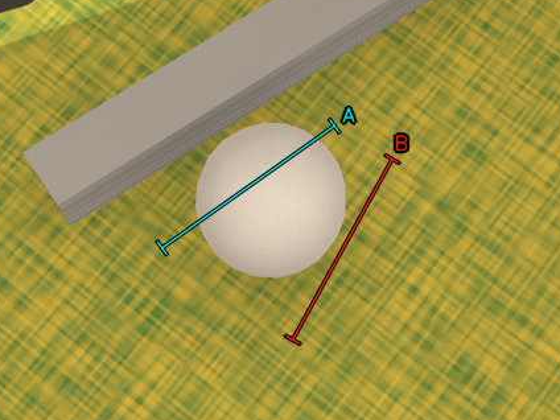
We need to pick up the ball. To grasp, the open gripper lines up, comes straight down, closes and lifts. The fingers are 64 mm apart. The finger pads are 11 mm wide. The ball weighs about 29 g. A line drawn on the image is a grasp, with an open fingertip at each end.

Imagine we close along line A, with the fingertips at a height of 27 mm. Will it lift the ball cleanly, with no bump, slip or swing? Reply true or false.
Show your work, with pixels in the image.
Open fingertips: [161, 247] and [334, 125]
Way in: clear.
The fingers overlap it by 18 mm from their tips.
Width at the pads: 43 mm
Once gripped, the pads press on it about 10° from head-on.
Weight: about 29 g
Center of mass: [270, 202], 6 mm horizontally from the middle of where it's gripped
The pads can hold that.
Answer: true
